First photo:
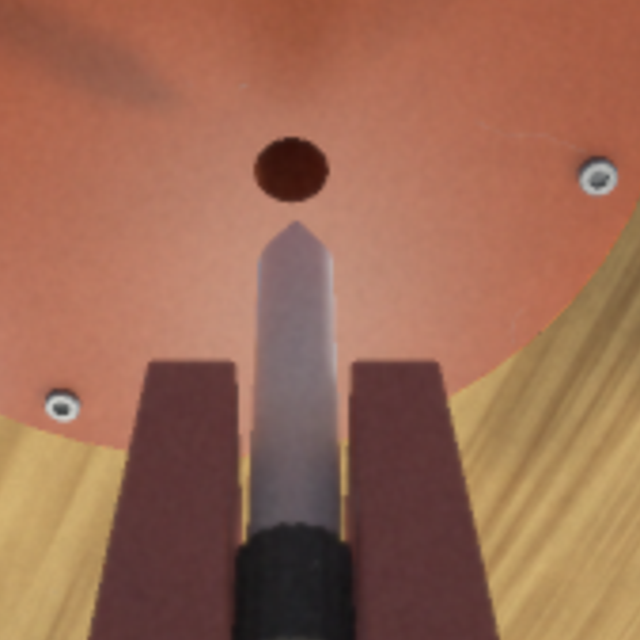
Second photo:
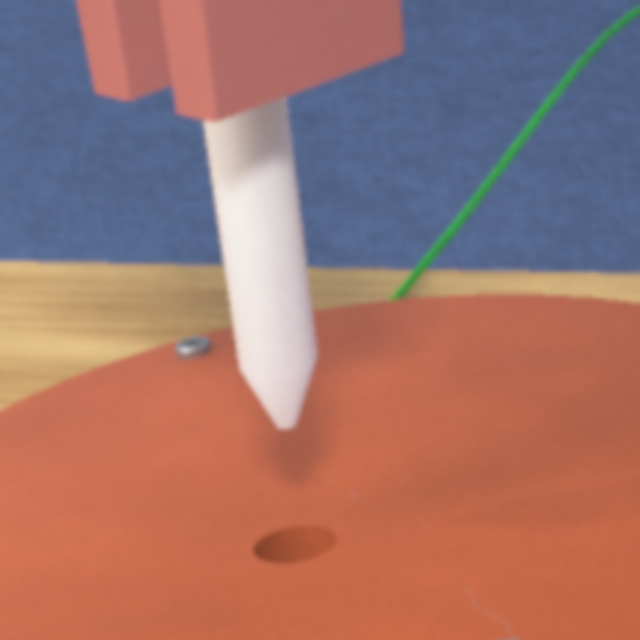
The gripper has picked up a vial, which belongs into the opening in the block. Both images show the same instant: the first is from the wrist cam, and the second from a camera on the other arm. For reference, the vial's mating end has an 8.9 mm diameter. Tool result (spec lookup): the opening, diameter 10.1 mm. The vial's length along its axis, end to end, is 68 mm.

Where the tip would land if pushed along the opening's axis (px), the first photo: (295, 166)
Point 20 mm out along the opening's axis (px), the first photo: (291, 253)
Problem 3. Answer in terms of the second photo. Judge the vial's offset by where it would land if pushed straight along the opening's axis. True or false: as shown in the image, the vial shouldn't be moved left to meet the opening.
False
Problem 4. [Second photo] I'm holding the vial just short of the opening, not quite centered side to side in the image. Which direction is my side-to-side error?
Rightward.
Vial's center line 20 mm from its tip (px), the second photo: (264, 260)
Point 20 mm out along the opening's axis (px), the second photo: (274, 391)
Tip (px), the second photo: (286, 424)
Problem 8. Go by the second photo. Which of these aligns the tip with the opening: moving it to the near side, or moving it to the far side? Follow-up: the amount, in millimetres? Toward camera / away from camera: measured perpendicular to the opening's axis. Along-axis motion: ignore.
0 mm
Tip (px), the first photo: (295, 229)
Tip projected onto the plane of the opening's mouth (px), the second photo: (301, 543)
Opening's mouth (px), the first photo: (291, 170)
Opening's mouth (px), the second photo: (294, 544)
